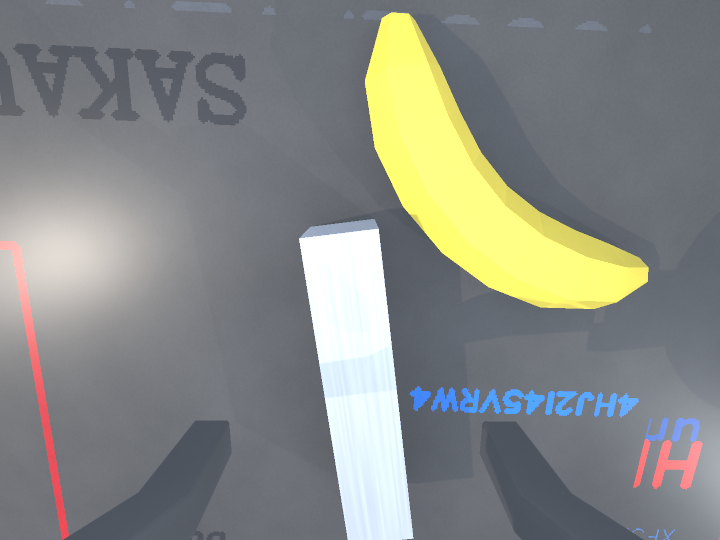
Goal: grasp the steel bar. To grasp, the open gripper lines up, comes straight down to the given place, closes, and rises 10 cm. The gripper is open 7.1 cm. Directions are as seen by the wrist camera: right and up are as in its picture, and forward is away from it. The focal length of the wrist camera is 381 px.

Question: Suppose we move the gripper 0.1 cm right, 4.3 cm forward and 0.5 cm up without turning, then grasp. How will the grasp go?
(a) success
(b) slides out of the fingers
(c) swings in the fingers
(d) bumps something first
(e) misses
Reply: a
